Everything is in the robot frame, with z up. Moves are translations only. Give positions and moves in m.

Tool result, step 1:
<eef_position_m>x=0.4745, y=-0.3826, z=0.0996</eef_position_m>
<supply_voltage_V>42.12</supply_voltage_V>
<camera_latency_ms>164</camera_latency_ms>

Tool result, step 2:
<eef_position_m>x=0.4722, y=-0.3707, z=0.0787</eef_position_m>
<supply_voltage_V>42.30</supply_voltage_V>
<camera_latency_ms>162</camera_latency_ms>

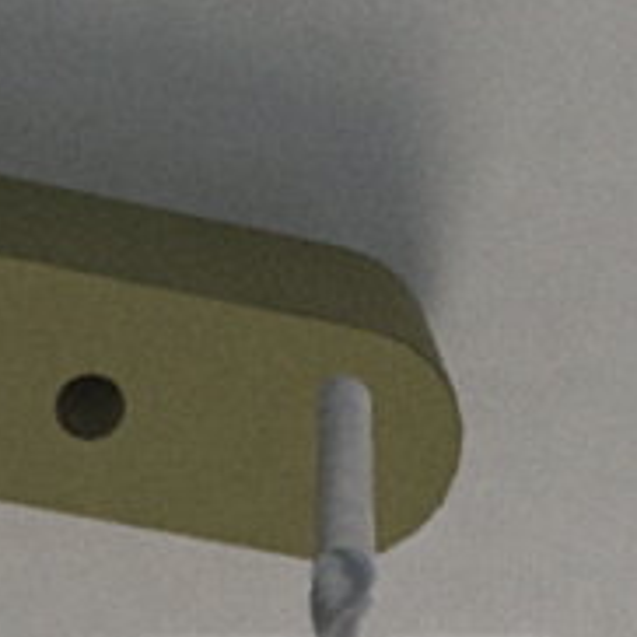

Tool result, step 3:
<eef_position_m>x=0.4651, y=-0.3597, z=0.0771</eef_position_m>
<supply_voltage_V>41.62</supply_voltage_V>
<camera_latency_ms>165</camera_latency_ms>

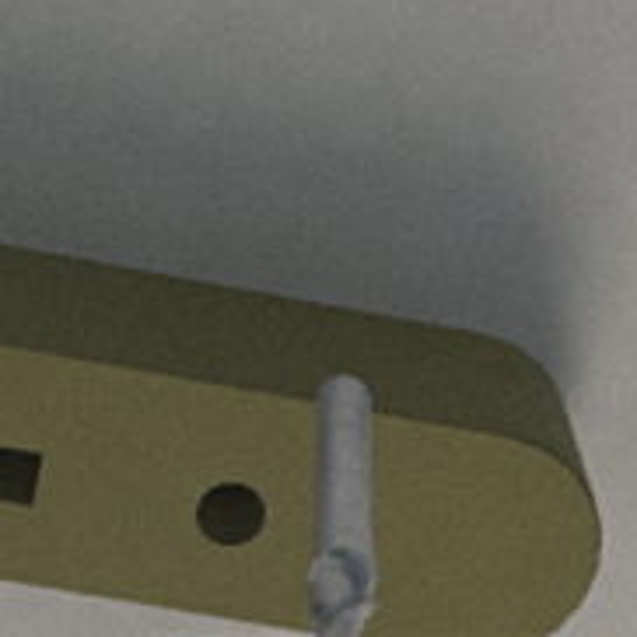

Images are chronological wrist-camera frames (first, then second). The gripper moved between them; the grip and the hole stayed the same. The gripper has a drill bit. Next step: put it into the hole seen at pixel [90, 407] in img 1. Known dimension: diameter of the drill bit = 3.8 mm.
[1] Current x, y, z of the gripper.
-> x=0.4651, y=-0.3597, z=0.0771
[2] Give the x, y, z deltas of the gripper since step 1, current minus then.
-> x=-0.0094, y=0.0229, z=-0.0225
